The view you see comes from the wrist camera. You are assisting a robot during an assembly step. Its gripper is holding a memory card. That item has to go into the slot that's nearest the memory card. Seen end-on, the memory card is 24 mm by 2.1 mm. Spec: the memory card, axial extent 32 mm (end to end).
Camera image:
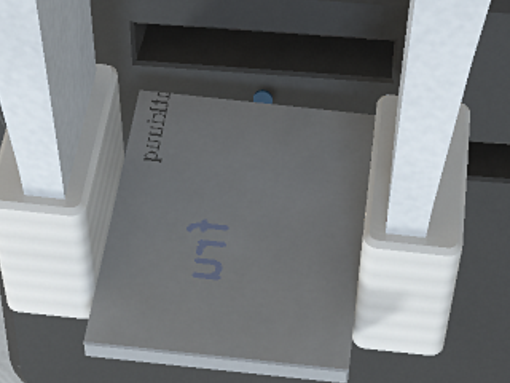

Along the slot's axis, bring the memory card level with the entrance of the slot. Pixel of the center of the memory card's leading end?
(260,92)
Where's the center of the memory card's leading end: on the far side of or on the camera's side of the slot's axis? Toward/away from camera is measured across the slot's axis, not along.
Far side
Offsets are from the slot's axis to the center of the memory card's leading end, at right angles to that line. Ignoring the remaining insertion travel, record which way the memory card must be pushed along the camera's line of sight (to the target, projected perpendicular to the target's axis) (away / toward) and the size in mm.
Toward, 4.7 mm
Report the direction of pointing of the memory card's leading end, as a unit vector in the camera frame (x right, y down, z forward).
[0.09, -0.83, 0.55]
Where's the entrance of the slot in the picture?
(263,52)
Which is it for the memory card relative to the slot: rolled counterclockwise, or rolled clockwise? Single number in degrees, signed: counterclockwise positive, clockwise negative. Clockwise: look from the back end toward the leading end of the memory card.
-2
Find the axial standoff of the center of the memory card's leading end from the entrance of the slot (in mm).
3.0 mm
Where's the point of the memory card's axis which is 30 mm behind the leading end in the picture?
(219,346)
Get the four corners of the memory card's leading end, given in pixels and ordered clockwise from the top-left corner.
(139,88), (375,113), (374,128), (140,103)
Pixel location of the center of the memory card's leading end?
(257,108)
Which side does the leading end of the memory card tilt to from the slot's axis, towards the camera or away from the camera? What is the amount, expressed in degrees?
Towards, 13°
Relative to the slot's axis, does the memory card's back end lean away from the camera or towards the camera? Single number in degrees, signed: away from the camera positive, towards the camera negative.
+13
